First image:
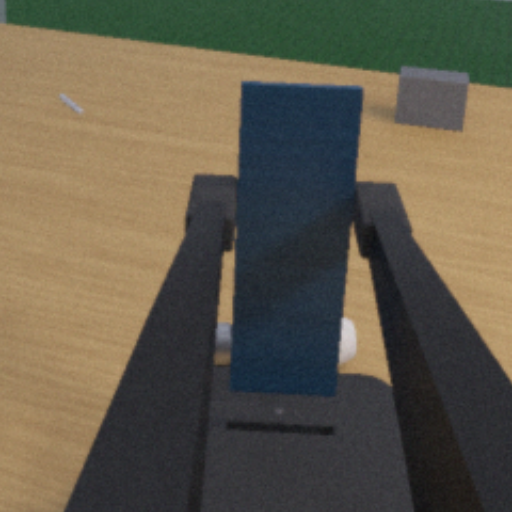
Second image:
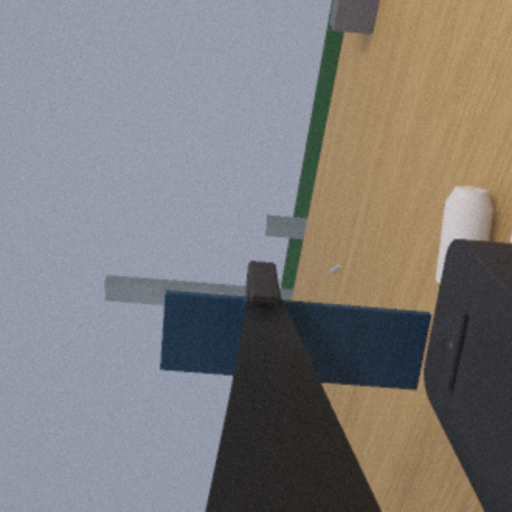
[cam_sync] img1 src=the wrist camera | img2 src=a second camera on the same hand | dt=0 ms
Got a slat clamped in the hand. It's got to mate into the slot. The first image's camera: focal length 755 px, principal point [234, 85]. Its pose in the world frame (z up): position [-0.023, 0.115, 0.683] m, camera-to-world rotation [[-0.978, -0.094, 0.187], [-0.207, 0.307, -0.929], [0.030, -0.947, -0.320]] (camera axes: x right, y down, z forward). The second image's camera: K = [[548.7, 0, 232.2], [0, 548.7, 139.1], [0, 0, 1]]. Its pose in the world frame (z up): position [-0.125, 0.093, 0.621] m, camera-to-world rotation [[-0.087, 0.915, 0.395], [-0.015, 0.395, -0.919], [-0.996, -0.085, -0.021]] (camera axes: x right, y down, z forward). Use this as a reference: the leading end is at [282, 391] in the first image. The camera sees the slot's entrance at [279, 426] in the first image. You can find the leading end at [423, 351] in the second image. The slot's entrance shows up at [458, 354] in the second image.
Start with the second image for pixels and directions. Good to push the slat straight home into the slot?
Yes. It's lined up and straight, so guide it straight in.
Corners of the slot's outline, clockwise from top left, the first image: [226, 419], [332, 424], [333, 433], [225, 428]
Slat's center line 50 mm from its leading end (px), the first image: [294, 206]
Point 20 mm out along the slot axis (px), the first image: [283, 358]
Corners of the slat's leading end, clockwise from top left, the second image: [429, 311], [432, 315], [417, 390], [415, 386]
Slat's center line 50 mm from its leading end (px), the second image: [257, 338]
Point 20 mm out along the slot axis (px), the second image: [391, 349]
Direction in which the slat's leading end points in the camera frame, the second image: [1.00, 0.09, 0.02]
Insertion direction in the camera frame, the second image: [1.00, 0.09, 0.02]
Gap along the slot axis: 10.5 mm
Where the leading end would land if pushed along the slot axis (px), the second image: [458, 354]
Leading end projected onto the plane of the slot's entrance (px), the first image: [280, 426]
